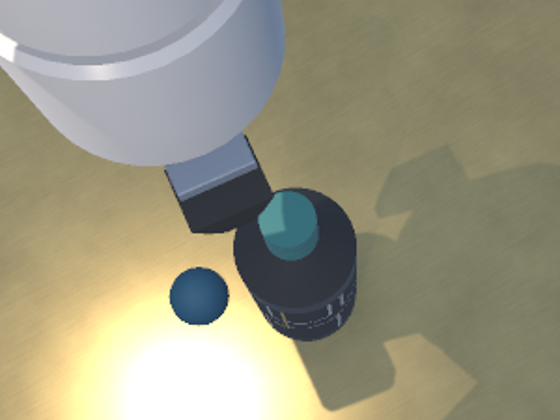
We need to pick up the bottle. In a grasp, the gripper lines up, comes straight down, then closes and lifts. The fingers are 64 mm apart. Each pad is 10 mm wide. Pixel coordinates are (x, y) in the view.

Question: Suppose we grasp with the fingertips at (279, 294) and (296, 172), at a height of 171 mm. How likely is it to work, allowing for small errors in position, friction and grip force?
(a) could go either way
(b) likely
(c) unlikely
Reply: b
